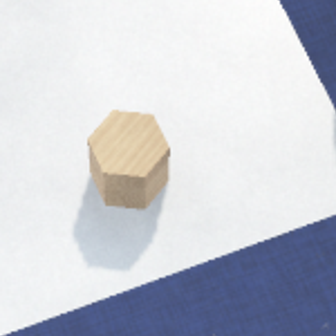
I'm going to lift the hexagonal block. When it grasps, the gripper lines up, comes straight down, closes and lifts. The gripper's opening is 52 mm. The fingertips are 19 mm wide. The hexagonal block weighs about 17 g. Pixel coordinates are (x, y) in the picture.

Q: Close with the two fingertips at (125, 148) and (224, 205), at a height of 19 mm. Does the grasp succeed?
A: No.
